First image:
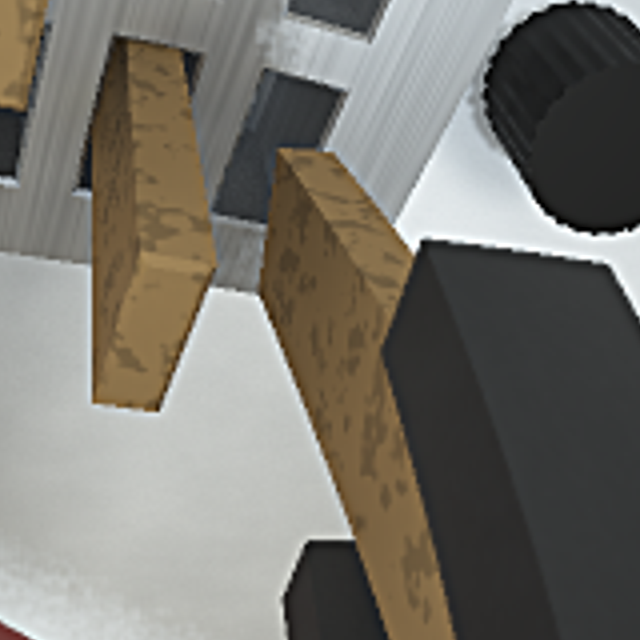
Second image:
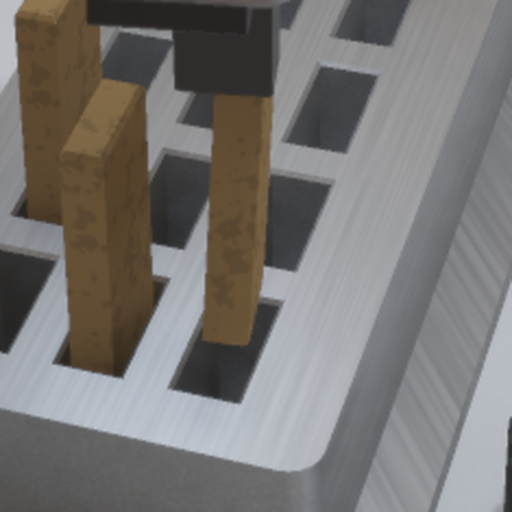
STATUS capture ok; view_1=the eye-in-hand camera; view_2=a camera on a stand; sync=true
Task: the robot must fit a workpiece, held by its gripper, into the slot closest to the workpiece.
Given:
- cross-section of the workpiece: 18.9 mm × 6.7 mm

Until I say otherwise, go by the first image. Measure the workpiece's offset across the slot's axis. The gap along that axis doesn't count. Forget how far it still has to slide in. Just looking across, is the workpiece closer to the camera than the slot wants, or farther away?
farther away

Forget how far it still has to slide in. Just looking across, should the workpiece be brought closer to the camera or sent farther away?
closer

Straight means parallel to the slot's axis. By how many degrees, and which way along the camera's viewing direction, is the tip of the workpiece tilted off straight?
11° away from the camera

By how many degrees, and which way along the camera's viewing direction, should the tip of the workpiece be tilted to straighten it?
11° toward the camera

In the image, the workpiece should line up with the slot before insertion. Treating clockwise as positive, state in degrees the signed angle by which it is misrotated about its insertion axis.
-10°

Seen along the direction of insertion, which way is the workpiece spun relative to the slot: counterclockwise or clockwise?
It's spun counterclockwise.

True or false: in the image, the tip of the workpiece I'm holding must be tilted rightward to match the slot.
True

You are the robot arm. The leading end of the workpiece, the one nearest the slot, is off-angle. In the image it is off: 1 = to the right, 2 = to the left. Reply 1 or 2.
2

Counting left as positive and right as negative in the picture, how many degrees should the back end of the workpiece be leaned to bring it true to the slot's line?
7°
